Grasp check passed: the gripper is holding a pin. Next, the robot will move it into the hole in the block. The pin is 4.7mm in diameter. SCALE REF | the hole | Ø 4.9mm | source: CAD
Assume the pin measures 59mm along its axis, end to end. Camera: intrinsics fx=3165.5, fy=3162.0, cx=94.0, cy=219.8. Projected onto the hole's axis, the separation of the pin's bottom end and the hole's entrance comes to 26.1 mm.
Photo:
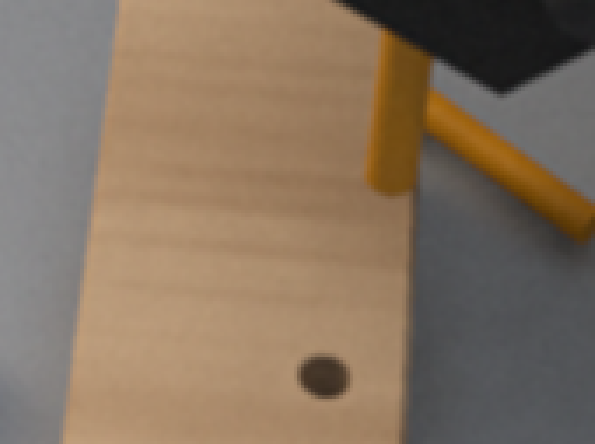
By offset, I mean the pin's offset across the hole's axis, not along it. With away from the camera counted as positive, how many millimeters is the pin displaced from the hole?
3.8 mm

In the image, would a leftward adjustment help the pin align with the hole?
Yes

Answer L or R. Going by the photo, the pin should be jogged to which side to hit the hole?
L

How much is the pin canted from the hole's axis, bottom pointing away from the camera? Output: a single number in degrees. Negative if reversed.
0

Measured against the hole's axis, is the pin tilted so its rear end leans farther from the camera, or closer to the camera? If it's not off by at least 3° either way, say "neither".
neither
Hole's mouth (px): [325, 375]
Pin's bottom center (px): [391, 176]
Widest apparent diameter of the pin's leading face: 53 px
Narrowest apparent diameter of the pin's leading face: 40 px
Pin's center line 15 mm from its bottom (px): [405, 64]
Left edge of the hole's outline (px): [299, 372]
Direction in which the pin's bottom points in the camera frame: [-0.01, 0.62, 0.79]
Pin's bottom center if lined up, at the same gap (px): [346, 204]
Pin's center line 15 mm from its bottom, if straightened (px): [406, 65]
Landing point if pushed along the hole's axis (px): [366, 348]
